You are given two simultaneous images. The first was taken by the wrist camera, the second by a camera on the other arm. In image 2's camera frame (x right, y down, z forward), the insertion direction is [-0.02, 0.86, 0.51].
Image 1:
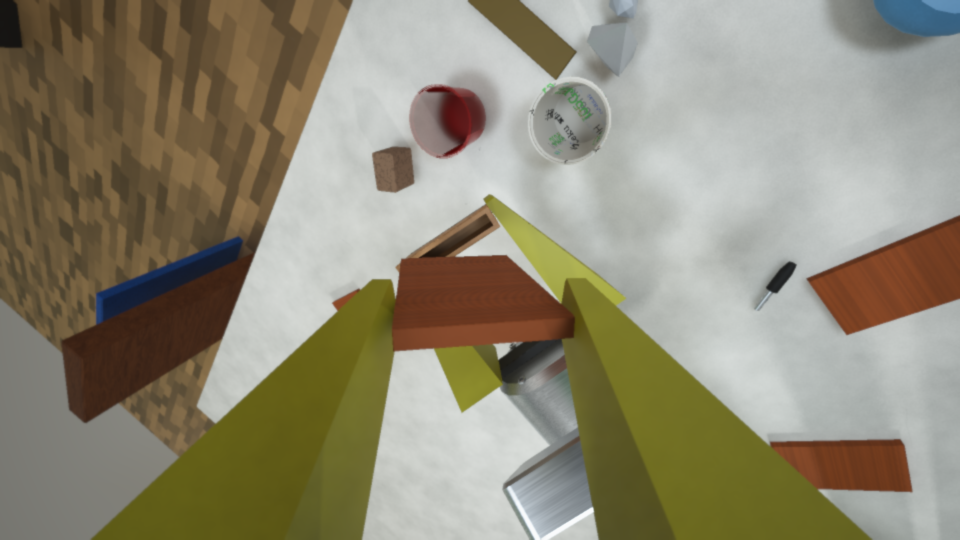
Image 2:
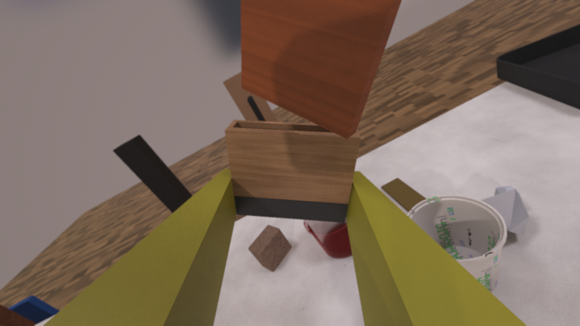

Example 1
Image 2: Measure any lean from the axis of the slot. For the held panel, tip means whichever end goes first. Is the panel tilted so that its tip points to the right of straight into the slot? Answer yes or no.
no
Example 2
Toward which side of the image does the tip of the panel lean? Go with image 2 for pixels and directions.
Left
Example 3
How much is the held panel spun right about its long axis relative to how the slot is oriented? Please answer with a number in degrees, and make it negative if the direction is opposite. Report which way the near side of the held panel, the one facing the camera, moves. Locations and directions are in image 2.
-33
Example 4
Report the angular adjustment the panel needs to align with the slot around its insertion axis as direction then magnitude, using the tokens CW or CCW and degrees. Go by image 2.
CCW 33
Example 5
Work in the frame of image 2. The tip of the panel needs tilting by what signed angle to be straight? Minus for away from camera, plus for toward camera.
+8°
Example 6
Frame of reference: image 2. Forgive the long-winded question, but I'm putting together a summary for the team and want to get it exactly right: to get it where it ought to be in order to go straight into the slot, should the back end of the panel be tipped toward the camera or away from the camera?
Away
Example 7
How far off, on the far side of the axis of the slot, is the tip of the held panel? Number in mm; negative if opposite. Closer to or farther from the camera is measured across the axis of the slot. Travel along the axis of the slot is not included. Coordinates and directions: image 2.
-7.1
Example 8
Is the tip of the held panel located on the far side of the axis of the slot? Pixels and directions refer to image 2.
no
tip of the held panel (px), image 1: (454, 262)
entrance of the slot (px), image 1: (447, 247)
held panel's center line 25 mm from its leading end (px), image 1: (461, 277)
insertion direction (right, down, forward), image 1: [0.00, -0.21, 0.98]
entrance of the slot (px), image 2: (292, 127)
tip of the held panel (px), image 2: (293, 108)
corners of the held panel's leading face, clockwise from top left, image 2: (241, 88), (252, 85), (355, 132), (347, 139)
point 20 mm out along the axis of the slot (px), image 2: (294, 75)
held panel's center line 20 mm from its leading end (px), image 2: (301, 48)
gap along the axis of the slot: 10.0 mm
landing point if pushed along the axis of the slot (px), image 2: (292, 134)
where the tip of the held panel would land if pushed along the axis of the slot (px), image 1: (456, 259)
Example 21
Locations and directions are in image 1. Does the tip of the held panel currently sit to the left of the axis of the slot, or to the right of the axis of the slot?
right
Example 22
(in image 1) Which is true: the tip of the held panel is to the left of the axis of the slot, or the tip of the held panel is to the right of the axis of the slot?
right
